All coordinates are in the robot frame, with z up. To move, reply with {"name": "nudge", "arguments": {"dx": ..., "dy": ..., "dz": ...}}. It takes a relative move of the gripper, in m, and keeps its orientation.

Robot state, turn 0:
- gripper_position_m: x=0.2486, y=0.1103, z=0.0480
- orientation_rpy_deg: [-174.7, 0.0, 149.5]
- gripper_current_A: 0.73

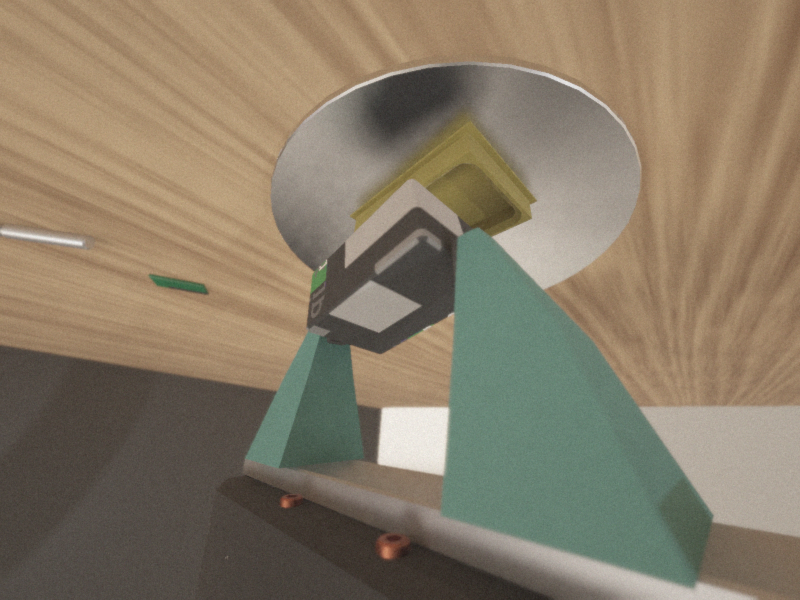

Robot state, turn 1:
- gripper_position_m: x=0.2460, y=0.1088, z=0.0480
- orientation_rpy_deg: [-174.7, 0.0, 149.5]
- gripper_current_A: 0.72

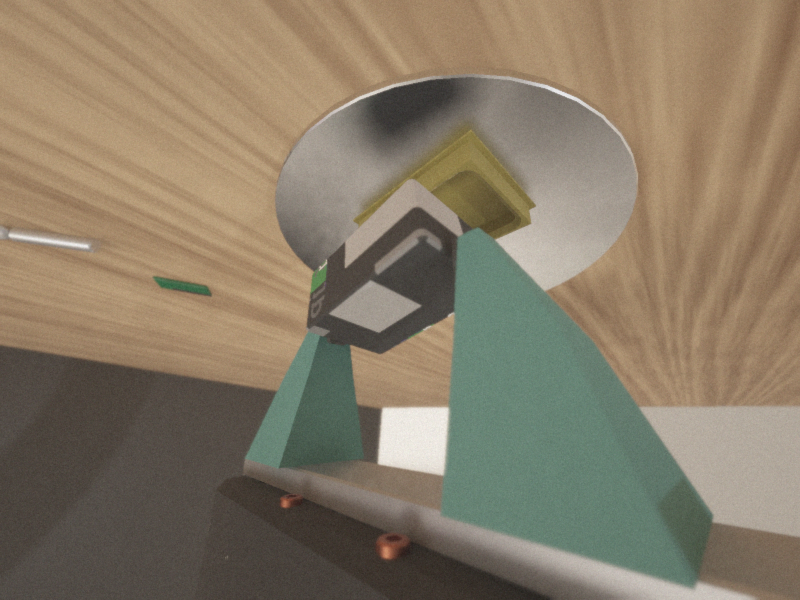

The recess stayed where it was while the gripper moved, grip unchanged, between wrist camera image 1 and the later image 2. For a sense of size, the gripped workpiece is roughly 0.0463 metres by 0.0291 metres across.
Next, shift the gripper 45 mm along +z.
{"name": "nudge", "arguments": {"dx": 0.0000, "dy": 0.0000, "dz": 0.0450}}

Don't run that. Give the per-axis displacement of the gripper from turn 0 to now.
x=-0.0026, y=-0.0015, z=0.0000

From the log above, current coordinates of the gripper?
x=0.2460, y=0.1088, z=0.0480
